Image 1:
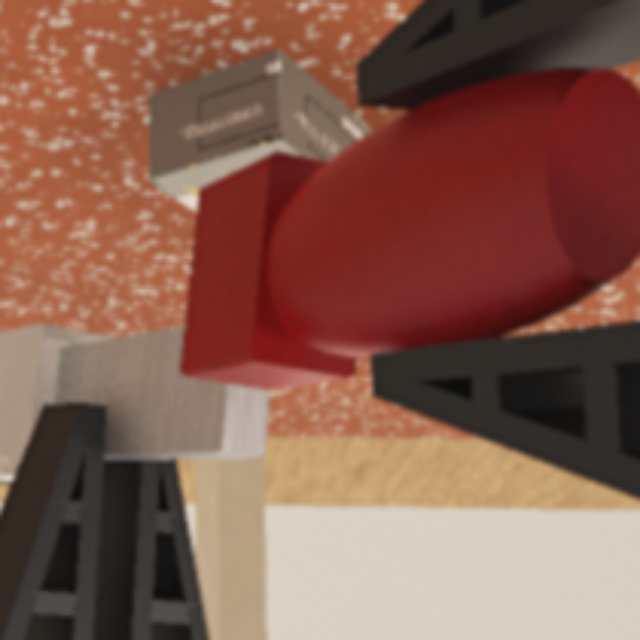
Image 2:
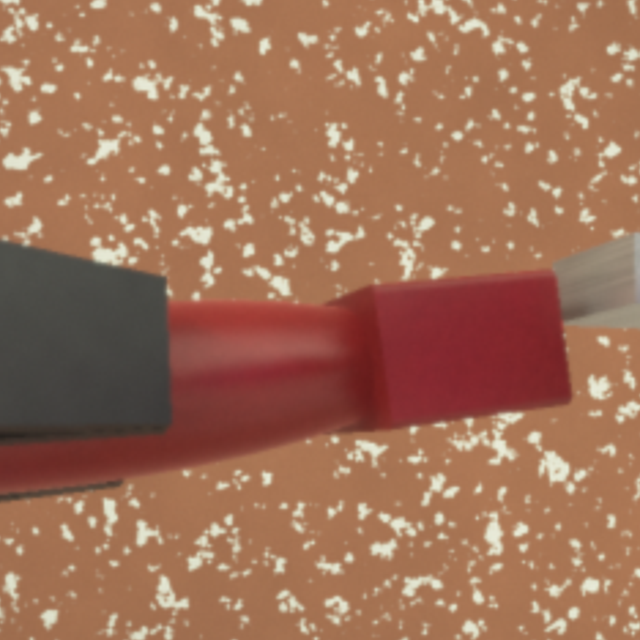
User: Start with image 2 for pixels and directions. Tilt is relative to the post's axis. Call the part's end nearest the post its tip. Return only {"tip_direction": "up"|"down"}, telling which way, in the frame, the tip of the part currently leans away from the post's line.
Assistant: {"tip_direction": "up"}
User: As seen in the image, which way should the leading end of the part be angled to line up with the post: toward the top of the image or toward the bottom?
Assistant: bottom
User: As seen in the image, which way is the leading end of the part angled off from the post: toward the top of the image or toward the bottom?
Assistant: top
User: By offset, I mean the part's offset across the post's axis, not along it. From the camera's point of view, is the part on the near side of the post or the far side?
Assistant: The far side.
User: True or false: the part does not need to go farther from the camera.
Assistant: True
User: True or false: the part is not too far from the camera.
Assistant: False
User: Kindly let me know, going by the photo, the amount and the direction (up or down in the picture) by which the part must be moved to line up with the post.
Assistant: Up, 7.0 mm
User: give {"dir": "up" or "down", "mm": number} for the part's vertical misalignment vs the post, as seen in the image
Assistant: {"dir": "down", "mm": 7.0}
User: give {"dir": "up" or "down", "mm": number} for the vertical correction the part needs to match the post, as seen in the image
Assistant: {"dir": "up", "mm": 7.0}
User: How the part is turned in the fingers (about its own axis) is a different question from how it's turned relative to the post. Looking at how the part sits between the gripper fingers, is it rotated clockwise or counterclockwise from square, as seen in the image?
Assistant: Clockwise
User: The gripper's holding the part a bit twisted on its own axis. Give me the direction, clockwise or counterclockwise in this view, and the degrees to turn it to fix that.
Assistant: Counterclockwise, 10.1°
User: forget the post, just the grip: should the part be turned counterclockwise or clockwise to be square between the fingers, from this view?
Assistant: counterclockwise
